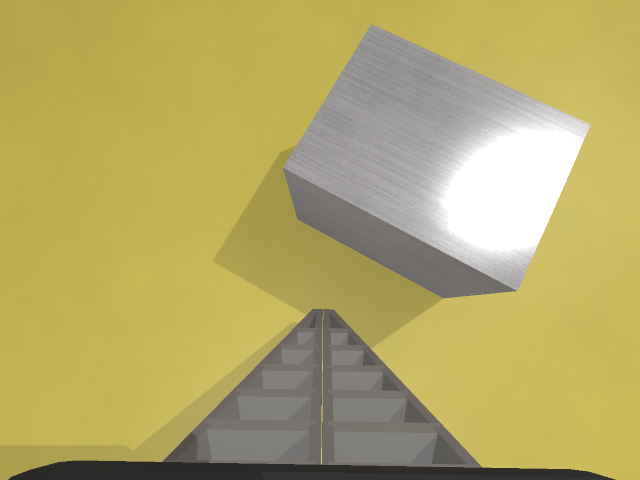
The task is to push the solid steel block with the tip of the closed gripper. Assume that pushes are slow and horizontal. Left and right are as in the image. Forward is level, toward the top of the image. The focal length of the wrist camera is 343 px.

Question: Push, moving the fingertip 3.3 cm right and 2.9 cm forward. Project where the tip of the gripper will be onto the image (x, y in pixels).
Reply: (407, 238)

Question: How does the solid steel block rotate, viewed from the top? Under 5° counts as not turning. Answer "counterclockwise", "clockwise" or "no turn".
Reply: counterclockwise

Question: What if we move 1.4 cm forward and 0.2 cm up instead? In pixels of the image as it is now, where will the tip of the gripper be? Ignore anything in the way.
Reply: (322, 277)
